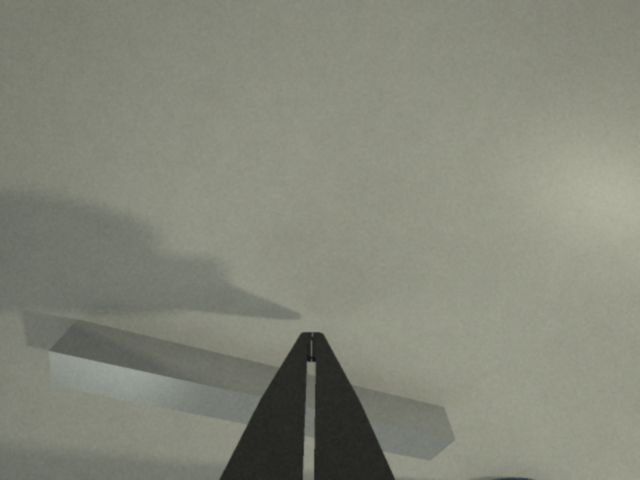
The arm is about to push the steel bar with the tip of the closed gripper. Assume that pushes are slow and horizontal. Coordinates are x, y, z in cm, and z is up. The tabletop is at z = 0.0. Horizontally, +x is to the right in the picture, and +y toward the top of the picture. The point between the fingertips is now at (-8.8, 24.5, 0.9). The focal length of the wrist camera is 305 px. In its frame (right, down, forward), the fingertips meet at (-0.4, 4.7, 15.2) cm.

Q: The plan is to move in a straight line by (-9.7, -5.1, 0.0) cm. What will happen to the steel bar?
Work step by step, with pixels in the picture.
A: The push goes from (312, 334) to (147, 395).
In the picture, it goes mostly left.
The center of mass is at (273, 397).
The push's line passes above the center of mass.
Pushing left, above the center of mass, turns it counterclockwise.
Answer: It slides, and turns counterclockwise by about 20° (seen from above).

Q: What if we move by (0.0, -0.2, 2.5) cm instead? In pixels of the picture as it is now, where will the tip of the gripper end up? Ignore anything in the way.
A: (310, 383)

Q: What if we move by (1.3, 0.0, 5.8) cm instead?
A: (346, 467)

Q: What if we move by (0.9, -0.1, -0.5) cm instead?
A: (330, 327)

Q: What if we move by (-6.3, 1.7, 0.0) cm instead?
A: (176, 308)
